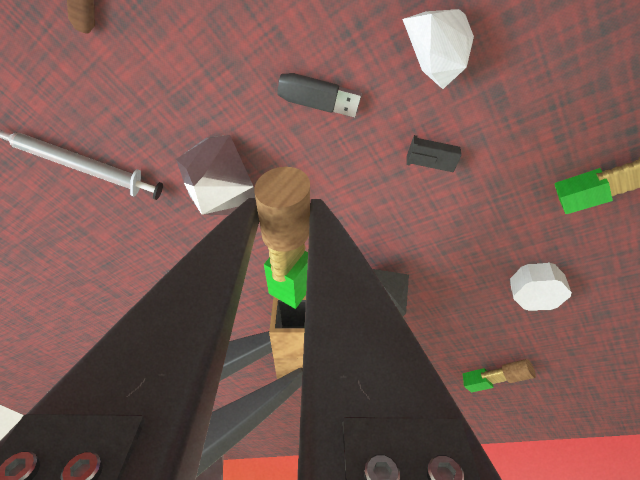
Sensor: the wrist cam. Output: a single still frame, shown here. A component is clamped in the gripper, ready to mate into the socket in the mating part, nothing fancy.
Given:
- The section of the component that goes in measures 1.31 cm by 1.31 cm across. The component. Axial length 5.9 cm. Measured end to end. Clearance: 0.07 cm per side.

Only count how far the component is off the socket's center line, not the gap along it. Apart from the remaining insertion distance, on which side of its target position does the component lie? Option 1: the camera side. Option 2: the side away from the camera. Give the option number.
1

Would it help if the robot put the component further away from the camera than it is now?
Yes

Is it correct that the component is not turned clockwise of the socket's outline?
No

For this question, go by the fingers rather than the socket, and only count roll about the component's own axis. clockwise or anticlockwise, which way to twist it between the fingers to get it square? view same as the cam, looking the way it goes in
anticlockwise

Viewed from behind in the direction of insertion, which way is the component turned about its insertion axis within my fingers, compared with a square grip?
Clockwise

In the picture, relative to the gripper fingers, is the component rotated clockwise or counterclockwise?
It's rotated clockwise.

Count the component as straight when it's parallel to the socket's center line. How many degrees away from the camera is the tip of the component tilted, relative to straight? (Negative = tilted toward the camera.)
11°

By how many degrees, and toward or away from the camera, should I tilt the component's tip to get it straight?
11 degrees, toward the camera.

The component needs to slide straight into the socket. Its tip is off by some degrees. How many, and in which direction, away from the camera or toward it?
11 degrees, away from the camera.
